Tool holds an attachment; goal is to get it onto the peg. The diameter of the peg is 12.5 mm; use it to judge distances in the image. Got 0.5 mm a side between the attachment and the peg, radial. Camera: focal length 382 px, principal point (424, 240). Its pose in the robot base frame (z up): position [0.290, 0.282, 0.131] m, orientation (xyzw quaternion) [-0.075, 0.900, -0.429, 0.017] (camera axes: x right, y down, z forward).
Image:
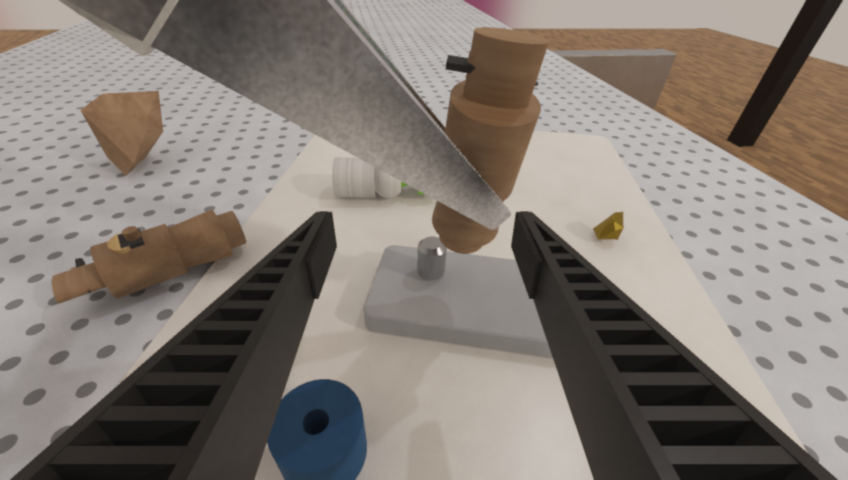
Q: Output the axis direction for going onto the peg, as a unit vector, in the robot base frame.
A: [0.00, 0.00, -1.00]
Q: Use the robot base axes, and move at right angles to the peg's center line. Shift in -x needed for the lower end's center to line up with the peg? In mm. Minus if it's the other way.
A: -12
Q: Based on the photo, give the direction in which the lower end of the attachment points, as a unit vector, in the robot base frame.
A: [0.08, -0.18, -0.98]
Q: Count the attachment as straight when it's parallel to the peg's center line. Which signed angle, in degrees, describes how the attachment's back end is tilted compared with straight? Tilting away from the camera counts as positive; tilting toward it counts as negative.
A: -10°
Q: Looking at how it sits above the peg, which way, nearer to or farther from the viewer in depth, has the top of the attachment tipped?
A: Toward the viewer
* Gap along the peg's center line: 13 mm
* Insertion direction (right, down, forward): [-0.03, 0.77, 0.63]
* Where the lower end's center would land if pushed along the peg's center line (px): (458, 260)
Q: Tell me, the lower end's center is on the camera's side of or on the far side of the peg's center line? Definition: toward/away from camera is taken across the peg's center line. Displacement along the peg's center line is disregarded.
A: Camera's side
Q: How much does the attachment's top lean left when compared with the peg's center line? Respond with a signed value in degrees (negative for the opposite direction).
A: -4
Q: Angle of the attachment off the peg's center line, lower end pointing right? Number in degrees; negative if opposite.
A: -4
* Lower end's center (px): (461, 236)
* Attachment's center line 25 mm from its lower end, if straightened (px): (468, 177)
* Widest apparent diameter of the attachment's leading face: 47 px
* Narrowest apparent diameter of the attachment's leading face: 35 px
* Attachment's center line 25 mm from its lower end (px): (474, 186)
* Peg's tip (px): (432, 242)
